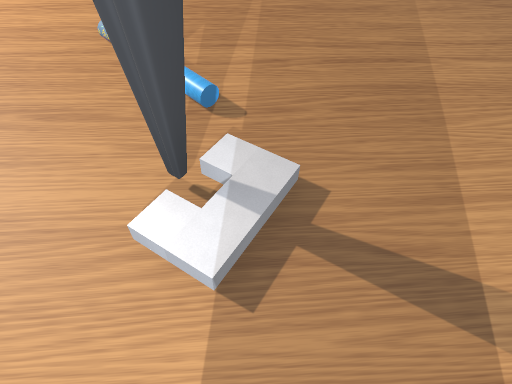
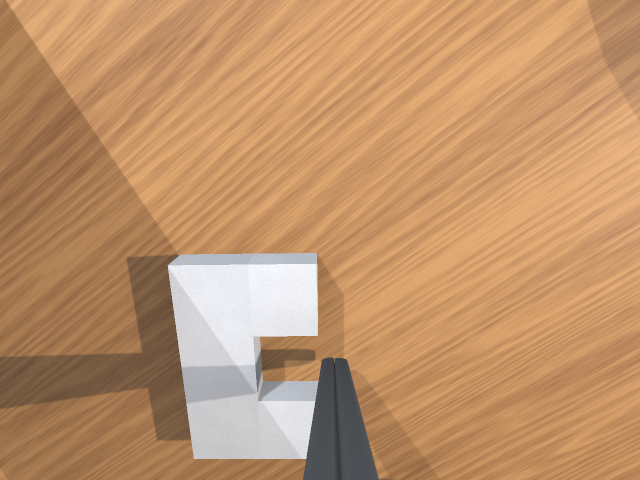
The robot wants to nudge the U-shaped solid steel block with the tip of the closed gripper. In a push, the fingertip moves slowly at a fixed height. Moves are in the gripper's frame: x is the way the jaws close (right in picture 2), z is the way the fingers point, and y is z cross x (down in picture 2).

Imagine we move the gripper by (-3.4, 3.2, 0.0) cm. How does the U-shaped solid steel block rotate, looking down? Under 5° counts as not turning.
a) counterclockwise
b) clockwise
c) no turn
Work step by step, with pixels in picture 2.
The push goes from (334, 363) to (246, 435).
In picture 2, it goes mostly left.
The center of mass is at (246, 360).
The push's line passes below the center of mass.
Pushing left, below the center of mass, turns it clockwise.
Answer: b

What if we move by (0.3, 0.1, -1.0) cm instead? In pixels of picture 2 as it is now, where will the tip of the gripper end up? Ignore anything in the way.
(342, 383)
